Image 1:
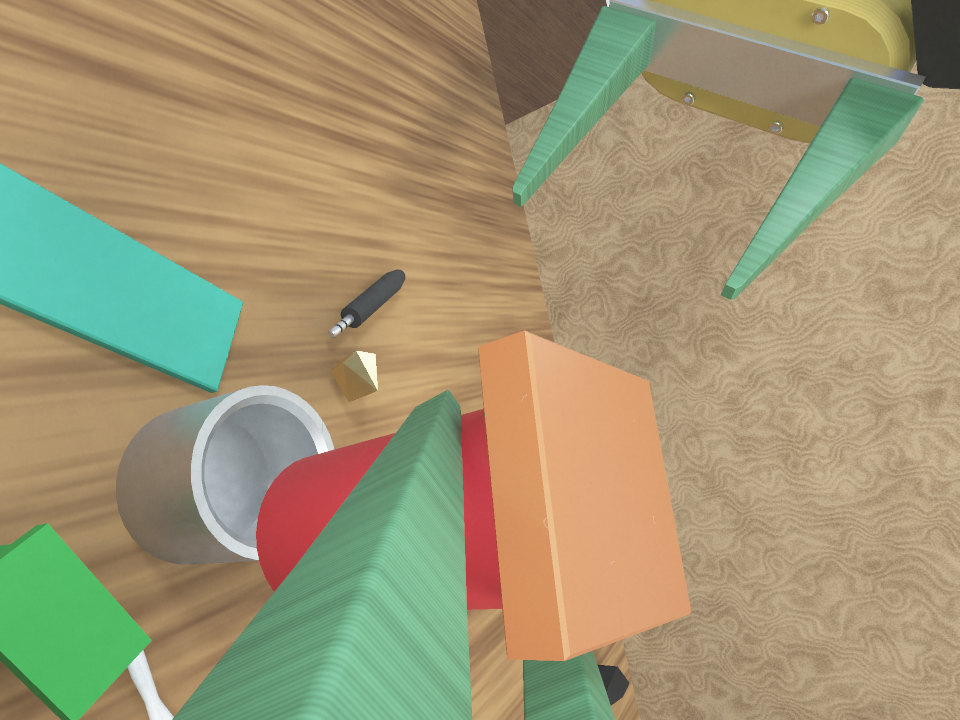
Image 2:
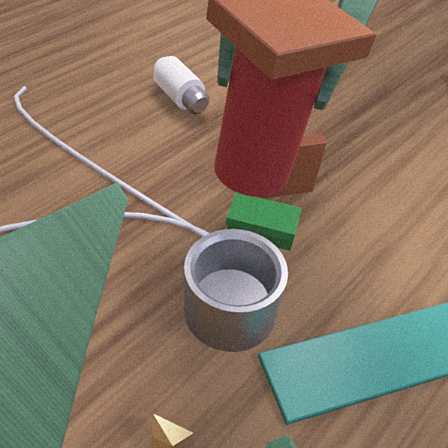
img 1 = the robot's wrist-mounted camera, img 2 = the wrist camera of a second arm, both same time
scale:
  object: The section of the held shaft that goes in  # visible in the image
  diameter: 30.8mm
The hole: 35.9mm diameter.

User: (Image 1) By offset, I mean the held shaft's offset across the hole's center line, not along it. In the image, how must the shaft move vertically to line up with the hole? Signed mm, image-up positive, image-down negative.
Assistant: +15.3 mm
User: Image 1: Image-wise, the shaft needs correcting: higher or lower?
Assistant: Higher
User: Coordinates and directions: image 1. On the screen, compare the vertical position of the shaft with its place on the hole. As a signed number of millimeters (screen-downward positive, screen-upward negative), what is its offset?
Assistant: +15.3 mm
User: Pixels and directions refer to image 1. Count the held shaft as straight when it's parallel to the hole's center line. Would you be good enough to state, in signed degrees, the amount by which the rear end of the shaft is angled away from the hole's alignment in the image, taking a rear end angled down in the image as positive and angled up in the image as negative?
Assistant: -3°
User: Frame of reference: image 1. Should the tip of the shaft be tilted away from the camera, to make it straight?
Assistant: No
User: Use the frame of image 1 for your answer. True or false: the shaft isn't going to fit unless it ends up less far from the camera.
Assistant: False
